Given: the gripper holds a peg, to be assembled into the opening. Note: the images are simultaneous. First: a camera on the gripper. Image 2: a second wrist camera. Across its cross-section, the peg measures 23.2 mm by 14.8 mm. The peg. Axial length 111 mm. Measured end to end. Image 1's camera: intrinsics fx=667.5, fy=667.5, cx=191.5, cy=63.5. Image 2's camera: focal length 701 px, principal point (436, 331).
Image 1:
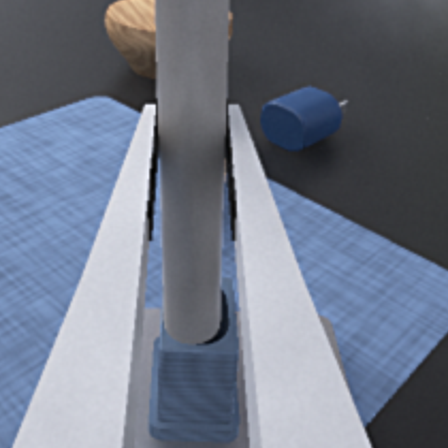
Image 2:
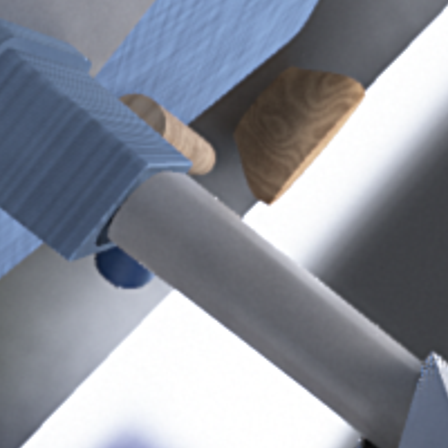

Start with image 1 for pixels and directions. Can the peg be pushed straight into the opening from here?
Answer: No. Tilt the peg's tail end 2.6 degrees right and 6.6 degrees away from the camera, pivoting on its tip. Move the peg 1.9 mm right and 0.9 mm away from the camera. Then push it straight in.
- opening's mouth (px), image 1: (198, 310)
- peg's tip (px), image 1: (191, 307)
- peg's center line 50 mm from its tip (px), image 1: (191, 155)
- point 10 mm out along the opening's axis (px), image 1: (201, 280)
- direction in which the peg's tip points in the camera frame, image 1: [0.00, 0.88, 0.47]
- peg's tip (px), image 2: (151, 206)
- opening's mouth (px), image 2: (138, 208)
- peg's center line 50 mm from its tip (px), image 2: (378, 385)
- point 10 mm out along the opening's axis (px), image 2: (185, 247)
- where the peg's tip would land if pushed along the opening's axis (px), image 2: (143, 200)
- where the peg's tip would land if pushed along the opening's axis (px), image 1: (191, 312)
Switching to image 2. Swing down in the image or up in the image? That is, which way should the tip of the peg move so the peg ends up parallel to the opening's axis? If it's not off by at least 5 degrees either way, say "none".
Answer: none
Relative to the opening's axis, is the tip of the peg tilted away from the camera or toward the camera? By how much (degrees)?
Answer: away, 7.0 degrees
